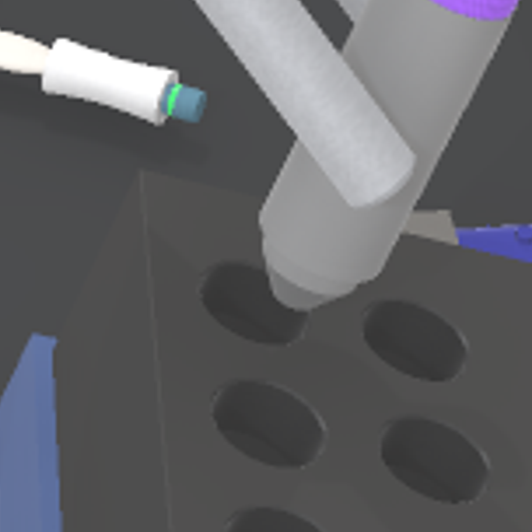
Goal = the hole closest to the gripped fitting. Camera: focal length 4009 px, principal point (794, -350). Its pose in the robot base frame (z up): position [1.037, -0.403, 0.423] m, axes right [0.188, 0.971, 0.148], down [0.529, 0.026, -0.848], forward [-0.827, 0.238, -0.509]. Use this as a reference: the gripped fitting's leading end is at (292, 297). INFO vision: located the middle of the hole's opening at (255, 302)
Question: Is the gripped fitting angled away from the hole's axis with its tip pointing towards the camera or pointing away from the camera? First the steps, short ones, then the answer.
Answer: Tip at (292, 297)
30 mm back along its center line: (382, 121)
If it were straight, that would be at (375, 133)
The difference has a component of 15.5 px away from the camera
At about 4.1 px/mm, that's 15.5 / 4.1 = 3.8 mm
Its rear end leans asin(3.8 / 30) = 7° that way, so its tip points towards the camera
=> towards

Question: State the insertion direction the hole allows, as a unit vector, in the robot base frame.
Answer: [0.00, -0.29, -0.96]

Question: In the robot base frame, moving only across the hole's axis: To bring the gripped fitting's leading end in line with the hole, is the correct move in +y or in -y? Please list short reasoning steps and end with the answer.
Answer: Move right ≈ -4.2 mm, along [0.37, 0.89, -0.27]
Move away from the camera ≈ 2.5 mm, along [-0.93, 0.36, -0.11]
y: -4.2 × 0.89 + 2.5 × 0.36 = -2.8 mm
=> -y

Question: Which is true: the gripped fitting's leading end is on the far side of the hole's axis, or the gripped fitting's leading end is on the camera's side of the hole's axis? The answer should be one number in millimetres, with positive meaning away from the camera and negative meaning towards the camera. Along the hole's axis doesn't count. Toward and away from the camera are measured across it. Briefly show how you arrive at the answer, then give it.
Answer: Tip at (292, 297), hole at (255, 302)
Gap along the axis ≈ 5.4 mm
Pushed straight in, it lands at (277, 325)
Its miss has a component of 11.0 px towards the camera
Scale that way ≈ 4.35 px/mm
Offset = 11.0 / 4.35 = 2.5 mm
=> -2.5

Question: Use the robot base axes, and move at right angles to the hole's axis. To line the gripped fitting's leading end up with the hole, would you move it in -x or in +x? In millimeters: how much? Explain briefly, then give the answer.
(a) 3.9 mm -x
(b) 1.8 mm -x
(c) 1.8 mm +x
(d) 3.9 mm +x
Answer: Move right ≈ -4.2 mm, along [0.37, 0.89, -0.27]
Move away from the camera ≈ 2.5 mm, along [-0.93, 0.36, -0.11]
x: -4.2 × 0.37 + 2.5 × -0.93 = -3.9 mm
=> a

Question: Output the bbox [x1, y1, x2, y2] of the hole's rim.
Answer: [201, 262, 309, 342]

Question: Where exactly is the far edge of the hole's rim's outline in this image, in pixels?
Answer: (271, 271)

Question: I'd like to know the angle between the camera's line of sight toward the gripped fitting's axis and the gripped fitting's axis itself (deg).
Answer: 61

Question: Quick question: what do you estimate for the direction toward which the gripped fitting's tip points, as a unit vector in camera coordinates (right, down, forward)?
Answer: [-0.44, 0.84, 0.30]

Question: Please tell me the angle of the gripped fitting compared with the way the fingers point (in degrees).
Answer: 60

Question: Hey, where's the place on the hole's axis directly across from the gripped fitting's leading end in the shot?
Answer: (269, 273)
